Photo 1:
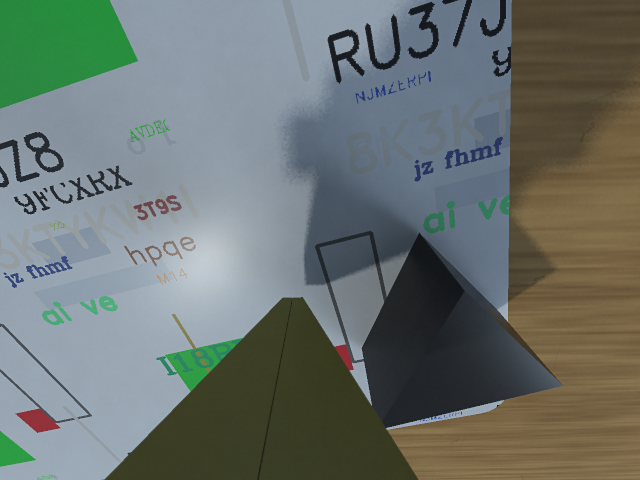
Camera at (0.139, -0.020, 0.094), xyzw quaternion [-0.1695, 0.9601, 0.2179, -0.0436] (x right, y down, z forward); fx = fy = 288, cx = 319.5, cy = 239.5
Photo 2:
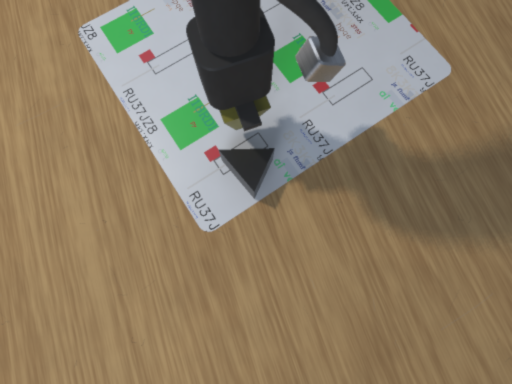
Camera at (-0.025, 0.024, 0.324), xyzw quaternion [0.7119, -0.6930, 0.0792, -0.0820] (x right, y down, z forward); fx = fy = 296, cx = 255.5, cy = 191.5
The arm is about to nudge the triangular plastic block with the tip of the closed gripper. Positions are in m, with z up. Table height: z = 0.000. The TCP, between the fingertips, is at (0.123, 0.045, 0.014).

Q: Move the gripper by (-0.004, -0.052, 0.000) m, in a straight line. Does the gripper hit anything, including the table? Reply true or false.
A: false

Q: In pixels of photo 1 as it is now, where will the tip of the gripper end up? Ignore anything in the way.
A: (365, 174)

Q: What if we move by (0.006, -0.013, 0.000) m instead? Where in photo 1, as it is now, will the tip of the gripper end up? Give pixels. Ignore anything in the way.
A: (288, 276)

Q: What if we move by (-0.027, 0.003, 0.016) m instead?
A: (367, 371)
